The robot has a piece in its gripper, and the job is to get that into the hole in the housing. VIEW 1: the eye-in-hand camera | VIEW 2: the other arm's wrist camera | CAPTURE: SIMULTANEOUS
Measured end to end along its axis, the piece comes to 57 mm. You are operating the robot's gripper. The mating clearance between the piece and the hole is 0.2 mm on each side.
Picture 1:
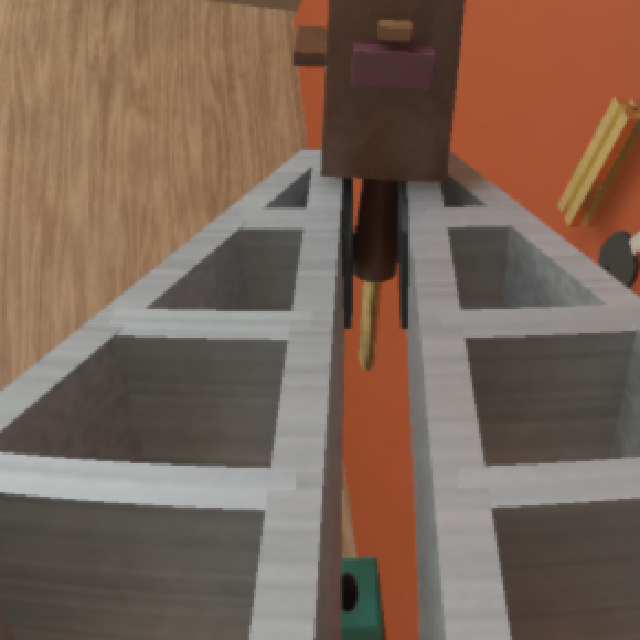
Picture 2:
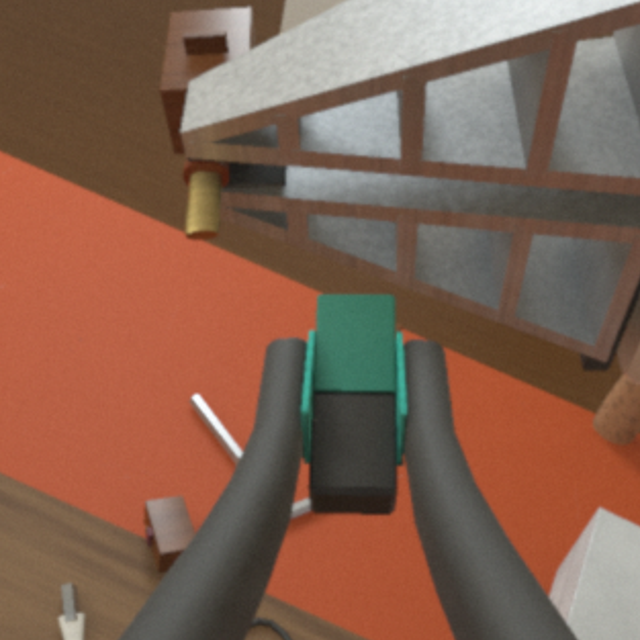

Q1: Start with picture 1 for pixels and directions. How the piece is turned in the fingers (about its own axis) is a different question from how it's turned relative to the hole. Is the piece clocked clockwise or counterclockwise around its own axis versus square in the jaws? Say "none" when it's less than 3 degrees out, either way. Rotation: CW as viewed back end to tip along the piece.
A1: none

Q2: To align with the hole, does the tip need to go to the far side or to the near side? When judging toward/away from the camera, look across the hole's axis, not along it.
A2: near side

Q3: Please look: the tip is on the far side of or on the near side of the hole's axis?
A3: far side

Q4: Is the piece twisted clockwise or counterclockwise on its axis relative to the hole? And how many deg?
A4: clockwise, 1.5 degrees

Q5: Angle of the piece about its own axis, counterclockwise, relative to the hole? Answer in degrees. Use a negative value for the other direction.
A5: -1.5

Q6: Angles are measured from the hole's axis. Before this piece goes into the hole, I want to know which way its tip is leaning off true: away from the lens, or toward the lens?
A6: Toward the lens

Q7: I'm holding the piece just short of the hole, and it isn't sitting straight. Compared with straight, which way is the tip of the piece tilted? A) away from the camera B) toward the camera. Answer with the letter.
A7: B

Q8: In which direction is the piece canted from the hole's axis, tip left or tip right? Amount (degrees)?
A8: left, 7.3 degrees

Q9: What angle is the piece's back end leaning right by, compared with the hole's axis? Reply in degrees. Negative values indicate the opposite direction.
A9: 7.3
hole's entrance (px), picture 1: (347, 592)
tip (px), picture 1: (367, 357)
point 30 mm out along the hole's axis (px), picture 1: (323, 436)
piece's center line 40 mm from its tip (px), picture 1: (388, 66)
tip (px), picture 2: (201, 235)
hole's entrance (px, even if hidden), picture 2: (355, 309)
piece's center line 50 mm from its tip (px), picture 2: (214, 61)
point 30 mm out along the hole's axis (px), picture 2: (358, 157)
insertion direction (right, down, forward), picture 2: [-0.03, 0.86, -0.50]
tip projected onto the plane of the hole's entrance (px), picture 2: (189, 324)
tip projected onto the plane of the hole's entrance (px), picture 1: (375, 443)

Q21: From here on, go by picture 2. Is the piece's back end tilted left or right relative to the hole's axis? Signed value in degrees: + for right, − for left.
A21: -3.4

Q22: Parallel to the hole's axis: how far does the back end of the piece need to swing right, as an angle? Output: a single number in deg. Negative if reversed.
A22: 3.4

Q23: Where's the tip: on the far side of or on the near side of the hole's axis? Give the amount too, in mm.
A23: far side, 7.2 mm

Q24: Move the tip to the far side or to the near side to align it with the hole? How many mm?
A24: near side, 7.2 mm
